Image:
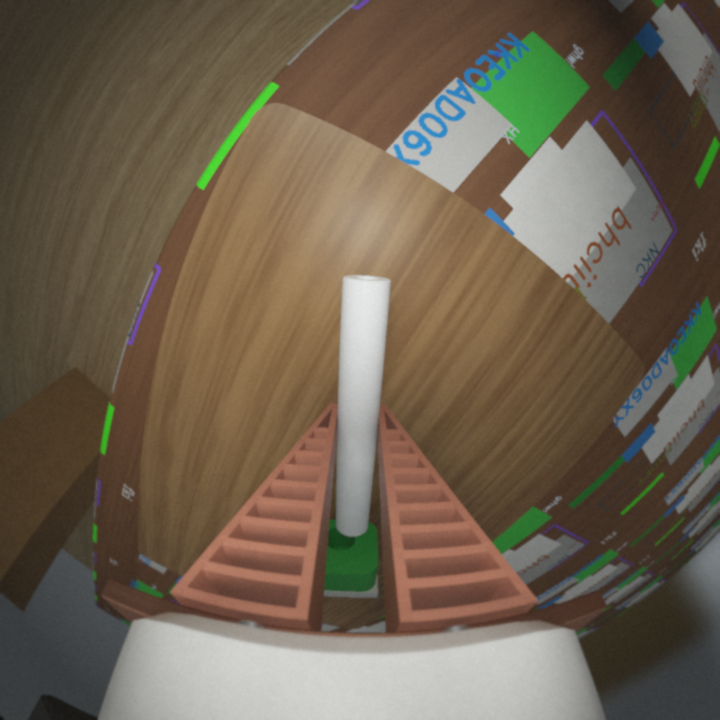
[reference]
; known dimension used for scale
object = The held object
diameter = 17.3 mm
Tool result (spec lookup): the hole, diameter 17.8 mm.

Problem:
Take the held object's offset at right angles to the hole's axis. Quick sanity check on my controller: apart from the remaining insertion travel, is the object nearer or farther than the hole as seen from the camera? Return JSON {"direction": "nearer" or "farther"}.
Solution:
{"direction": "nearer"}

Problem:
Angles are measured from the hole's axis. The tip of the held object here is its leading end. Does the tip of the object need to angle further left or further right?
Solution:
Further right

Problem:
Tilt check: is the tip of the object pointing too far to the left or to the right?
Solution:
left

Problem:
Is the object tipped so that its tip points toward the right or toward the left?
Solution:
Its tip points toward the left.

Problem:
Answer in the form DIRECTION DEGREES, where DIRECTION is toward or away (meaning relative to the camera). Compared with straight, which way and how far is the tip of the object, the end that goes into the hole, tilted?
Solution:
toward 2

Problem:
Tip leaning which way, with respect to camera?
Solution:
Toward the camera.

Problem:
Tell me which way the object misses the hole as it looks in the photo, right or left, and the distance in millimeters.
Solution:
Right, 6.8 millimeters
